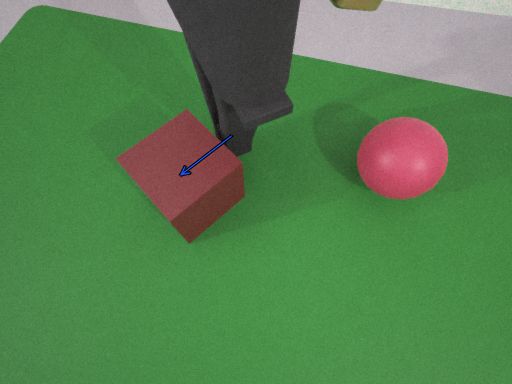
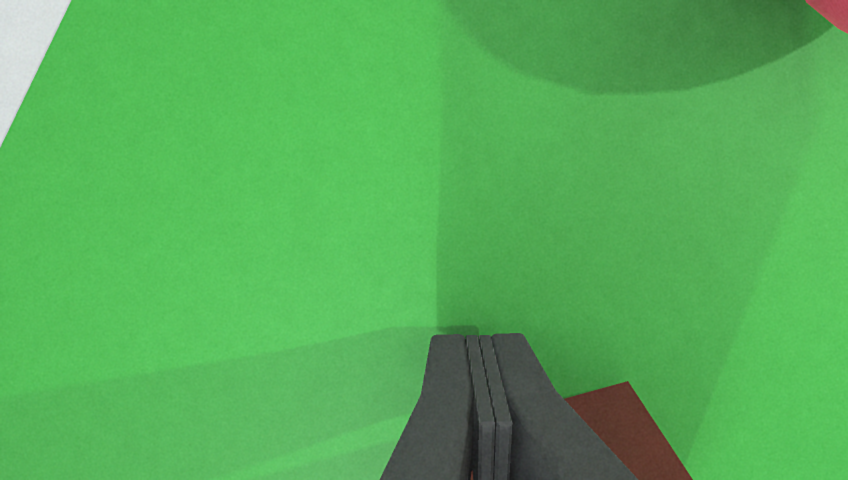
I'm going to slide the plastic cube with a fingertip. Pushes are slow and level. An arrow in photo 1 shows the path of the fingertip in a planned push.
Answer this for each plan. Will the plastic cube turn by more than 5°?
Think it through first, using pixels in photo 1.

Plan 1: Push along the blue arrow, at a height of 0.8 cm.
Center of mass: (188, 179)
Path: (231, 136) to (181, 174)
Looking along the push, its line passes 1.4 cm right of the center of mass.
Pushing on the right turns it counterclockwise.
Answer: Yes
